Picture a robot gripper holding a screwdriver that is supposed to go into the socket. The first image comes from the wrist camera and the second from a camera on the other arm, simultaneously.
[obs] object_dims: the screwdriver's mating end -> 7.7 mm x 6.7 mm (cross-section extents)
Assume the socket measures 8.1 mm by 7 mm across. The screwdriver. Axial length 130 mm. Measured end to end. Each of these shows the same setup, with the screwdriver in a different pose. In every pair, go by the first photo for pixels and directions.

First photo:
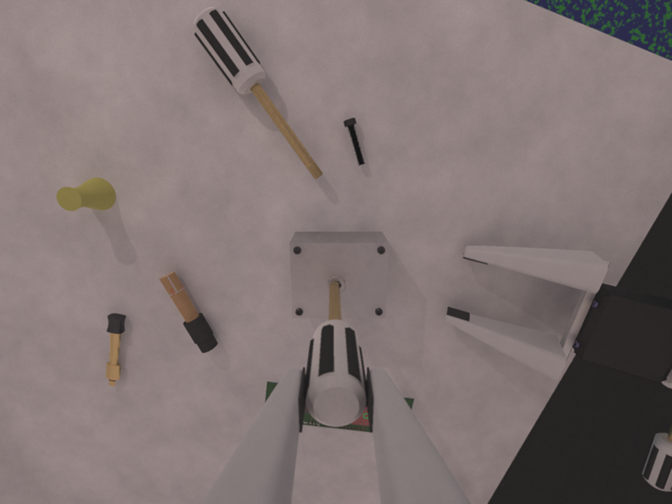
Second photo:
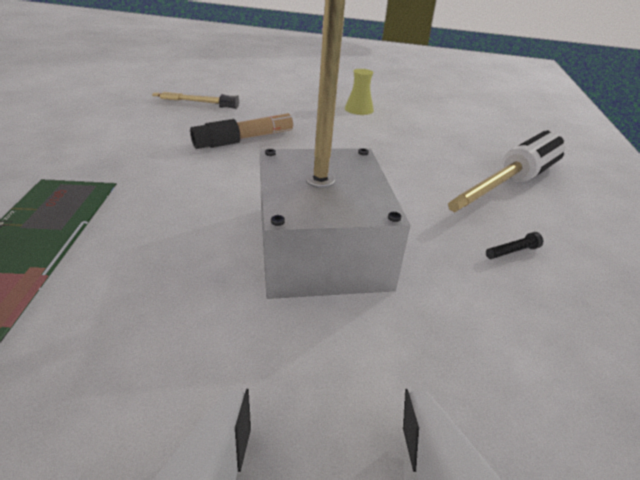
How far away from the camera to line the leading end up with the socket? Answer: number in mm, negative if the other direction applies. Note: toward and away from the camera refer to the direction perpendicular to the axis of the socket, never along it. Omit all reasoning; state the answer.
+0.3

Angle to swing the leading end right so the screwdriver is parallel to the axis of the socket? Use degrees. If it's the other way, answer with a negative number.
0
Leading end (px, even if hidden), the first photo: (334, 285)
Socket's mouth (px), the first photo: (336, 285)

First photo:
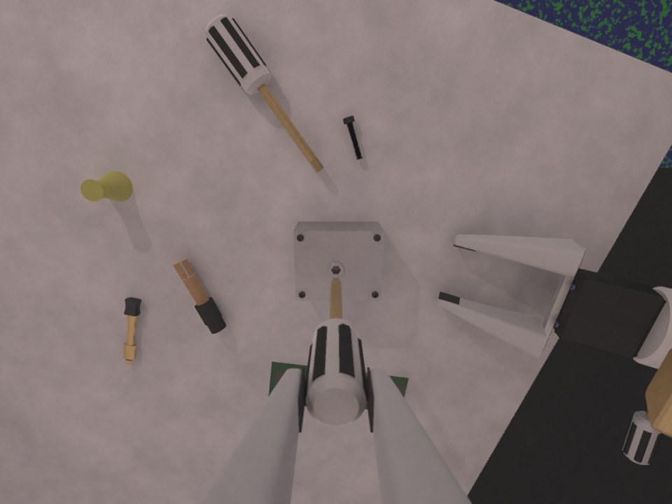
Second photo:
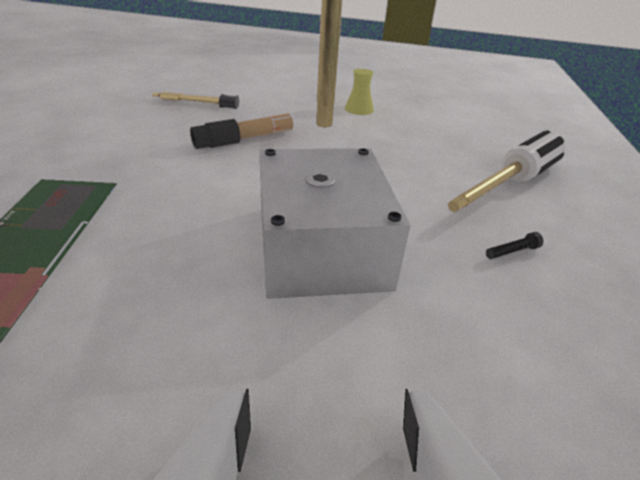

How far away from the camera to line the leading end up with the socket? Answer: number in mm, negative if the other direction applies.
0.0

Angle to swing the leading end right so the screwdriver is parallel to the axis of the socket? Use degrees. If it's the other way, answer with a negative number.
0
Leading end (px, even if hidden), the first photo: (336, 281)
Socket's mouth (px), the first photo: (336, 270)
